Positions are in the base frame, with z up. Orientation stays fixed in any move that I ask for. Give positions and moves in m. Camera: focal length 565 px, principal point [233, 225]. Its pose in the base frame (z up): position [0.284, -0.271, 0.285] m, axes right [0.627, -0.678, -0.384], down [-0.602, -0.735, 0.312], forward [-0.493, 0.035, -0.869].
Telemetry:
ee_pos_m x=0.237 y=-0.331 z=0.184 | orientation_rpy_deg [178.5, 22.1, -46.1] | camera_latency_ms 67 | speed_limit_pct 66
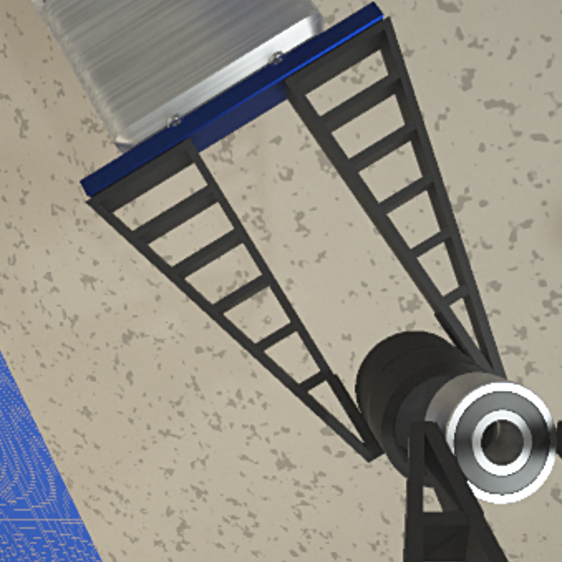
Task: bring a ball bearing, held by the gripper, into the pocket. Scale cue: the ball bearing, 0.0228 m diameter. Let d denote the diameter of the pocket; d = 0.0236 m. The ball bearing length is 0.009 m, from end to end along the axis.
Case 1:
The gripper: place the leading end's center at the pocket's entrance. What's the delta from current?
x=-0.010 y=-0.002 z=-0.011

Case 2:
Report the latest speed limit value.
66%
